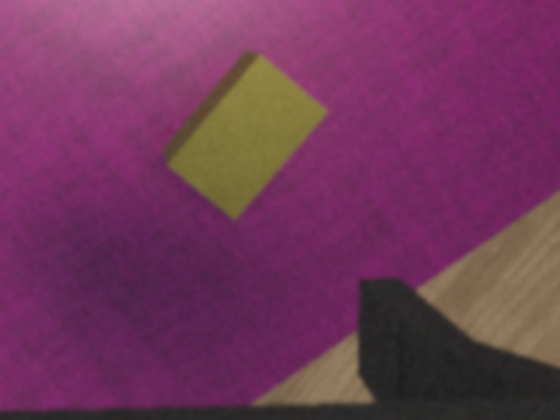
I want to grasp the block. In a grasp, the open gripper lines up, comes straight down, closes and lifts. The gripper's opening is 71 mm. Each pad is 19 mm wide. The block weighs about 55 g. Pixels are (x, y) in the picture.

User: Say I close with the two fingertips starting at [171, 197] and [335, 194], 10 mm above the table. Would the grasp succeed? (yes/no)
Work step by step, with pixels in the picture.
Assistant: Way in: clear.
The fingers overlap it by 20 mm from their tips.
They meet a corner or a slope.
That's too steep for friction to hold.
Answer: no
